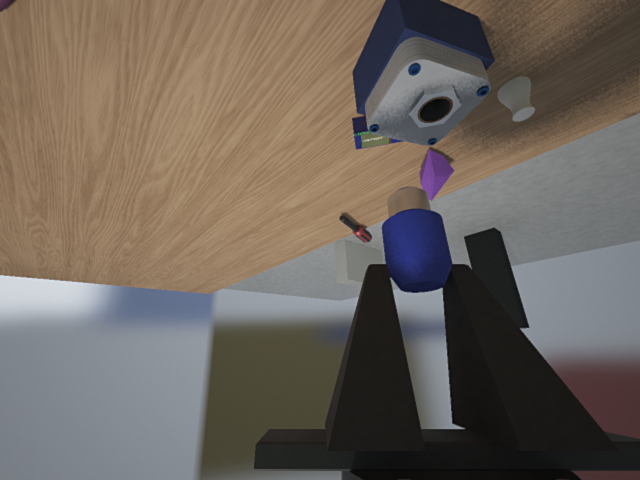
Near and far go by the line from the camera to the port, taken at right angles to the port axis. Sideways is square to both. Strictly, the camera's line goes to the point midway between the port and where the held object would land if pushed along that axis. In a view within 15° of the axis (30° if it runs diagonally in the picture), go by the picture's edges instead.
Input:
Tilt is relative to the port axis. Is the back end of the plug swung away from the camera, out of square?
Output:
No
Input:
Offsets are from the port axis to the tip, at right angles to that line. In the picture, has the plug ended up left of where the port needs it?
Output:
Yes
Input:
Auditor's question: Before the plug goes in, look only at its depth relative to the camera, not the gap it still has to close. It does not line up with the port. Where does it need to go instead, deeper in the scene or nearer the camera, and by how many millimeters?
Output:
Deeper in the scene, 33 mm
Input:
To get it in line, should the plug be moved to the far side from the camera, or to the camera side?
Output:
To the far side from the camera, 33 mm.
